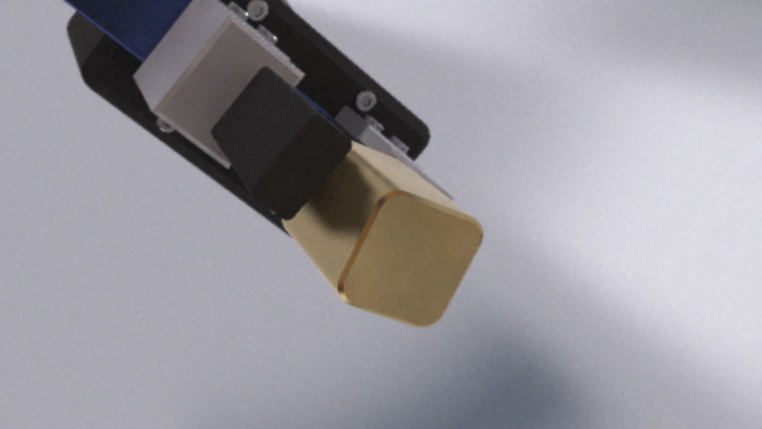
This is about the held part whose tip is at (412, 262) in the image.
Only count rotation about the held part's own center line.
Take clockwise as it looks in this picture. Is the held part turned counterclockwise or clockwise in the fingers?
Counterclockwise
